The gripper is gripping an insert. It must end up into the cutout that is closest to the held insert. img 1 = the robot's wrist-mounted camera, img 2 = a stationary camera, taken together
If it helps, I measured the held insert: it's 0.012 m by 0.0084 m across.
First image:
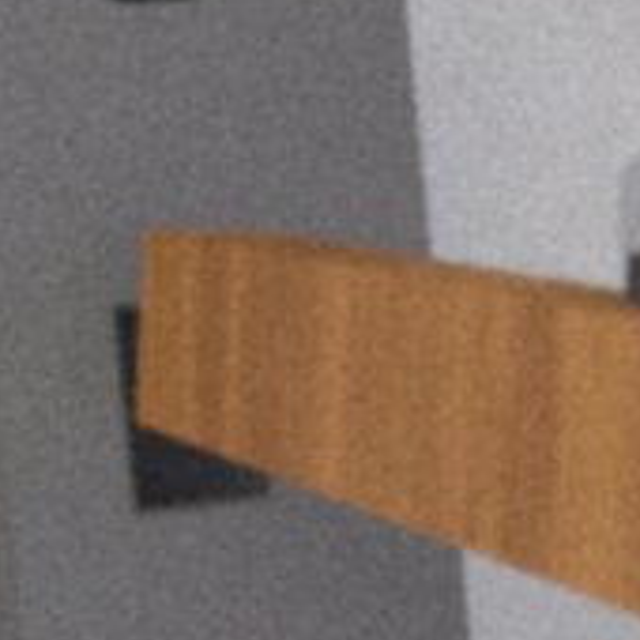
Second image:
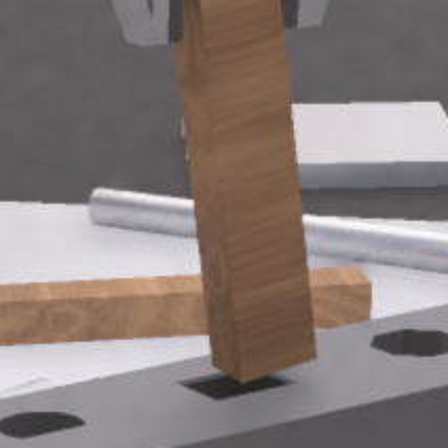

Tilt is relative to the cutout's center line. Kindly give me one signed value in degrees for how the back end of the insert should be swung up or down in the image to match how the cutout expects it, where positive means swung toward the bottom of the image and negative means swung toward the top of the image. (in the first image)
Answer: -8°

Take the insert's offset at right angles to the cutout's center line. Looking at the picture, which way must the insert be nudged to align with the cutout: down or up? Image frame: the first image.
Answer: Down

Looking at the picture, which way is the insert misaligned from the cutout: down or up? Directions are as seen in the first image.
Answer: Up

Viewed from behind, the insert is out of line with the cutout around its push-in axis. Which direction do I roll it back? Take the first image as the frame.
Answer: Counterclockwise
